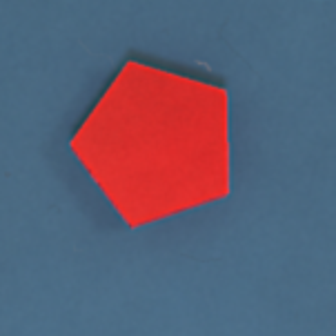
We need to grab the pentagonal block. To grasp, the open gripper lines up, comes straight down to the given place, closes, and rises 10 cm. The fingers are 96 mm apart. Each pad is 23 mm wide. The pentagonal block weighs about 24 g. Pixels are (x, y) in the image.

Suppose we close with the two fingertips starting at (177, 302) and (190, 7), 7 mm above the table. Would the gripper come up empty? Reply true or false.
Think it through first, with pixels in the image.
Way in: clear.
The fingers overlap it by 8 mm from their tips.
Width at the pads: 48 mm
Once gripped, the pads press on it about 20° from head-on.
Weight: about 24 g
Center of mass: (156, 145), 8 mm horizontally from the middle of where it's gripped
The pads can hold that.
Answer: false
